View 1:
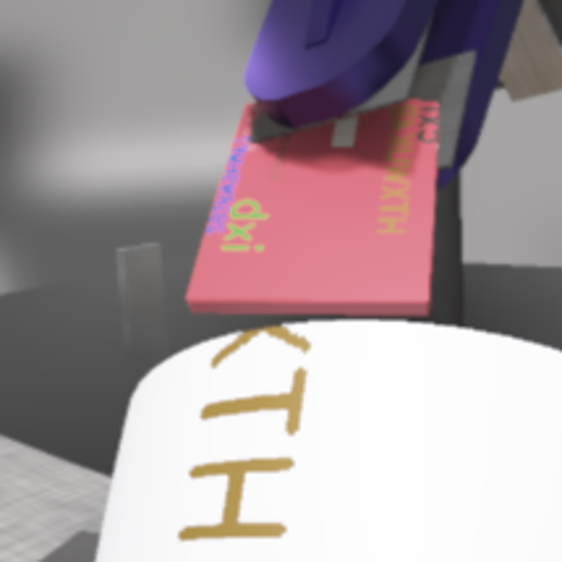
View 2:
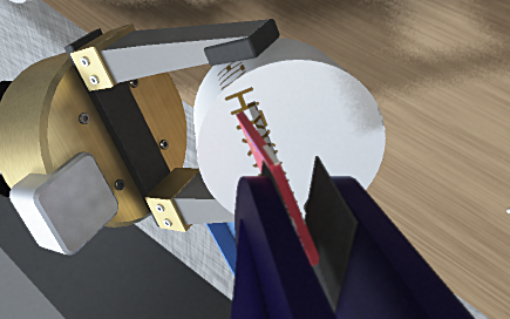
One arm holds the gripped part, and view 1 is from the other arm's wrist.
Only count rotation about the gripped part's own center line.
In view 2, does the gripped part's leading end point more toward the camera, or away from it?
away
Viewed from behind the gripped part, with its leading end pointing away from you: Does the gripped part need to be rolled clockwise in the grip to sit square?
yes
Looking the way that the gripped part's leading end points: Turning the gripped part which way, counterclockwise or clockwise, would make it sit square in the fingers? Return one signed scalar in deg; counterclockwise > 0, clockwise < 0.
-25
